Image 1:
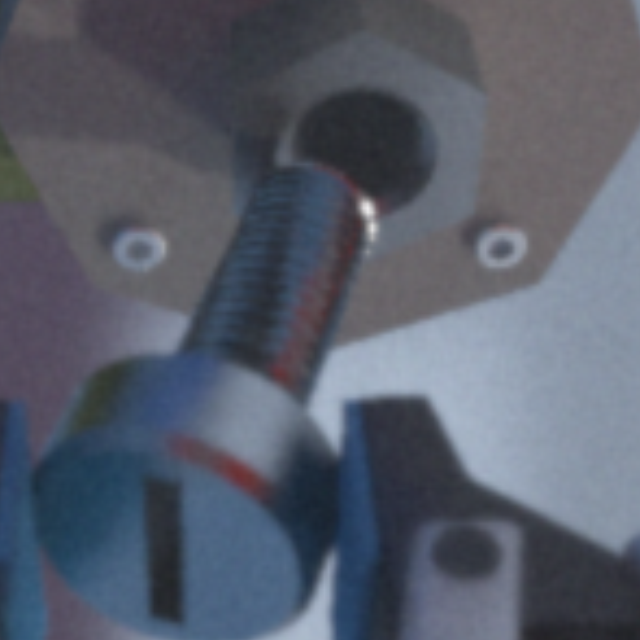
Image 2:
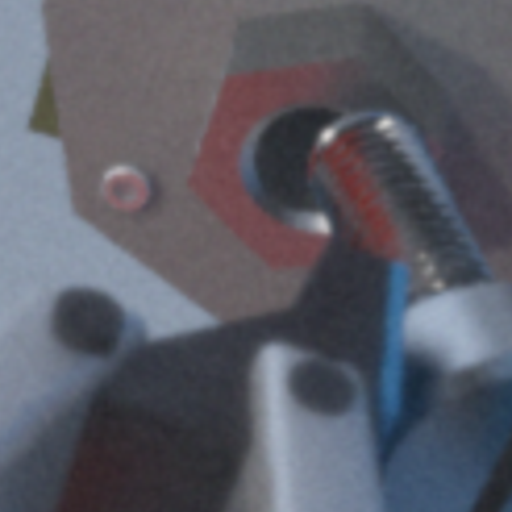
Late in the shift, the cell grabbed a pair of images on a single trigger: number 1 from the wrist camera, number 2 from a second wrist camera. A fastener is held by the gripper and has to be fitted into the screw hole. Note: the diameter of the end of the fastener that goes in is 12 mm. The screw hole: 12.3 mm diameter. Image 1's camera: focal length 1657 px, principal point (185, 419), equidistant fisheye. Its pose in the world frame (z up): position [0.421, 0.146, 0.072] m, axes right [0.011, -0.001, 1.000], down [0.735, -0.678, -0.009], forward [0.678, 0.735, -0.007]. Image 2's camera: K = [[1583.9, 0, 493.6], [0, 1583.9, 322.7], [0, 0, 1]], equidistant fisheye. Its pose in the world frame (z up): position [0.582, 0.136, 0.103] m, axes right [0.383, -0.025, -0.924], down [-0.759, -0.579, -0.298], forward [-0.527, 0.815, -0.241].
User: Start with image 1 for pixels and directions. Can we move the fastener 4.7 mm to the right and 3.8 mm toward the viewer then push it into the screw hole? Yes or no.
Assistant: No. Tilt the fastener's back end 17.8 deg to the right, pivoting on its tip. Then make that move, and push it straight in.
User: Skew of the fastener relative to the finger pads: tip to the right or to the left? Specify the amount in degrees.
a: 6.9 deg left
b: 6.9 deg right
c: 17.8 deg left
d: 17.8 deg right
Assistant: d
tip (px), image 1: (313, 213)
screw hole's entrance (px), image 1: (358, 155)
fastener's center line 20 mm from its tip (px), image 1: (253, 351)
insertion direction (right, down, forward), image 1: [0.00, -0.68, 0.74]
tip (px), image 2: (365, 158)
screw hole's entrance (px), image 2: (313, 167)
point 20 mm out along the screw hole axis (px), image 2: (297, 279)
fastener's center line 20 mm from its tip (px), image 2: (423, 285)
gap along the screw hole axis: 2.9 mm
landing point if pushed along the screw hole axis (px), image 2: (367, 144)
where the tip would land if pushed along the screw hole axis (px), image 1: (312, 195)
